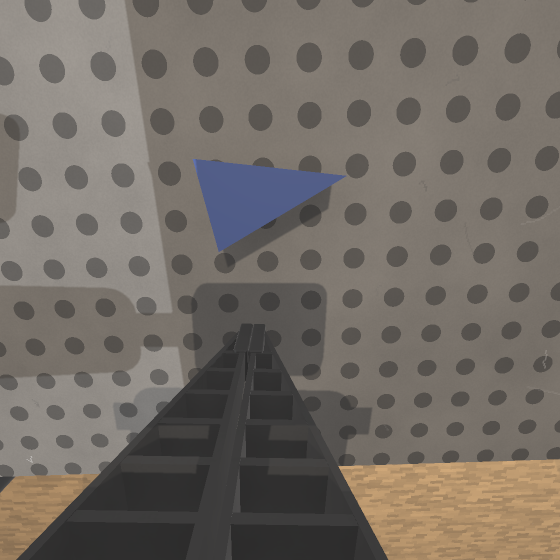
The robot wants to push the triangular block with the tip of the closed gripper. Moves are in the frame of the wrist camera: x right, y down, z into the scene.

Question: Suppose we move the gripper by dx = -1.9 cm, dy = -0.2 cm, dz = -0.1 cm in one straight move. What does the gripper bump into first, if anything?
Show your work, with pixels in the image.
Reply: Path of the gripper's tip: [253, 337] to [209, 333]
Height above the table: 1.5 cm to 1.5 cm
Nothing is in the way.
Answer: Nothing
